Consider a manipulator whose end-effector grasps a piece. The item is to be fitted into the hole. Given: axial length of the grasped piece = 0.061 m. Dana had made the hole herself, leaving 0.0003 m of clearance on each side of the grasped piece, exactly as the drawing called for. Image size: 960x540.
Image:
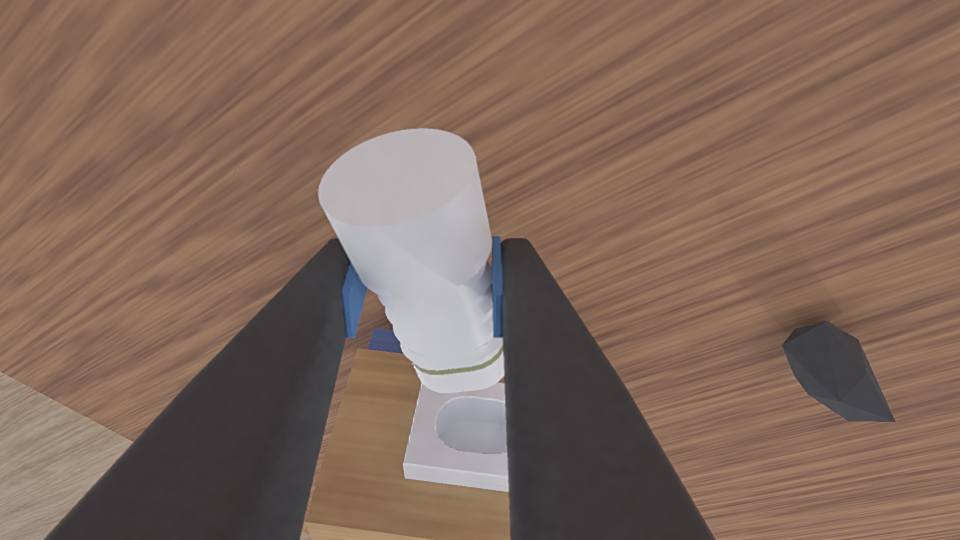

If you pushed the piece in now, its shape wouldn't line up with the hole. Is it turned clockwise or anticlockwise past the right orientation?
It's turned anticlockwise past it.
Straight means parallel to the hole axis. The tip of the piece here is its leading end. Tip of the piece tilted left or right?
Right
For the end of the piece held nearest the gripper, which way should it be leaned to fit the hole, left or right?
right
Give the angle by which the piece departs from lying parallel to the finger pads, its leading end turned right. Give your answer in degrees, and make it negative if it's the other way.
11.3
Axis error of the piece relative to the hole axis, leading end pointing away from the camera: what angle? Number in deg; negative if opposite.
-1.9
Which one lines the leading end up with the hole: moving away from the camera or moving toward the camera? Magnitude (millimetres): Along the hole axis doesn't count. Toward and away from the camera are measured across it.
0 mm
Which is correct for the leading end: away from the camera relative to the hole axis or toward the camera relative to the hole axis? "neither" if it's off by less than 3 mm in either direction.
neither
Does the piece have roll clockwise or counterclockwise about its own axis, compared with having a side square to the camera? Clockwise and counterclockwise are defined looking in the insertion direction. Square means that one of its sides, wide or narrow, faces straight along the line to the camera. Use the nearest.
clockwise
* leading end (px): (464,365)
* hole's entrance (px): (479,424)
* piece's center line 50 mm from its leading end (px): (411,217)
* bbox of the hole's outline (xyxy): [435, 396, 522, 453]
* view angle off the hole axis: 30.4°
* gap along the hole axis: 27 mm
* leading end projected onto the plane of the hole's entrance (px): (465,423)
